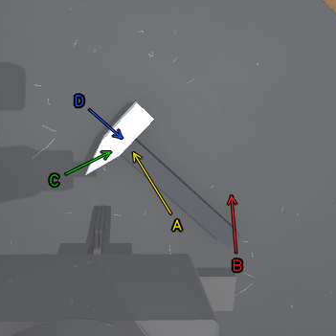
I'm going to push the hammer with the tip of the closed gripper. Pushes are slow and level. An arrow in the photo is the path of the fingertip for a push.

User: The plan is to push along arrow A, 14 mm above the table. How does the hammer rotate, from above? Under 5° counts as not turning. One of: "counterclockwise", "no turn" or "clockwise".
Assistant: counterclockwise
